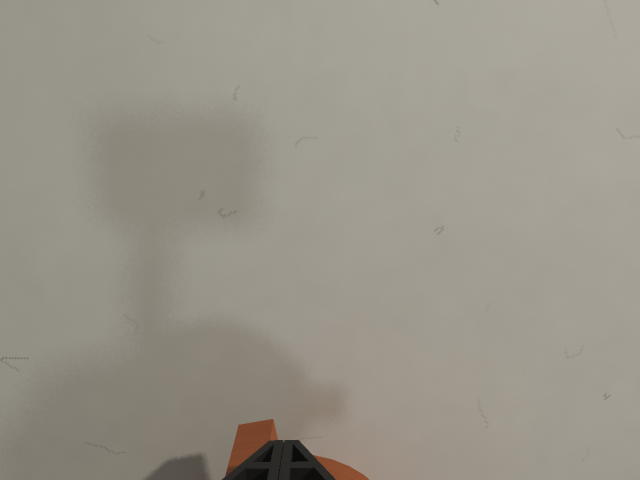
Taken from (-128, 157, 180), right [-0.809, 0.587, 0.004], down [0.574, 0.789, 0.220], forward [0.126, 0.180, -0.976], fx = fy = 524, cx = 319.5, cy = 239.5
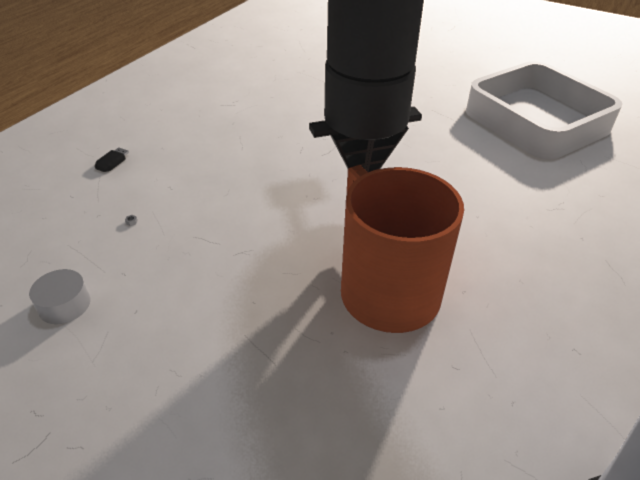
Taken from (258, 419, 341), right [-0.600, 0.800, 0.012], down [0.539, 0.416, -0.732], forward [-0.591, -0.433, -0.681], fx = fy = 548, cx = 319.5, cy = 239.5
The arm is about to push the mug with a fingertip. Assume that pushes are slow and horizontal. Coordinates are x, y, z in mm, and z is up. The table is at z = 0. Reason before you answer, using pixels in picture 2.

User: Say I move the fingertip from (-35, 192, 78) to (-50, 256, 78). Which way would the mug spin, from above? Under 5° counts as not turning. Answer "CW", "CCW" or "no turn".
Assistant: Center of mass: (392, 252)
Path: (308, 167) to (385, 187)
Looking along the push, its line passes 30 mm left of the center of mass.
Pushing on the left turns it clockwise.
Answer: CW
